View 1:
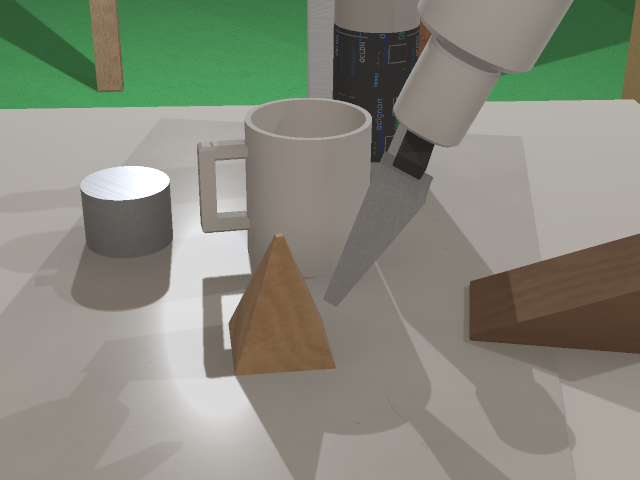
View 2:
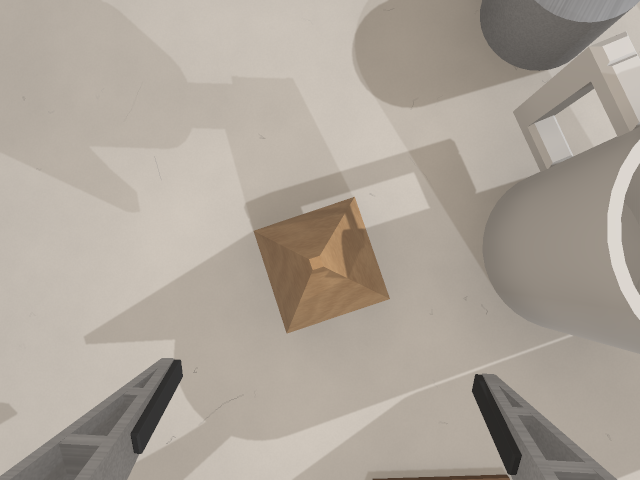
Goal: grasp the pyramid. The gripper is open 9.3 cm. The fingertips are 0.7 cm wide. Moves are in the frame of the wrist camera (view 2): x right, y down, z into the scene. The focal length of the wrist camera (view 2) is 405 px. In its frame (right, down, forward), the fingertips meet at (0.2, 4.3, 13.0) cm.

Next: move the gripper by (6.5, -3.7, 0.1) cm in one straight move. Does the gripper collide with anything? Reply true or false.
true

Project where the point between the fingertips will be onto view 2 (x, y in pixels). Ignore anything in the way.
(527, 258)

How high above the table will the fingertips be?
5.6 cm
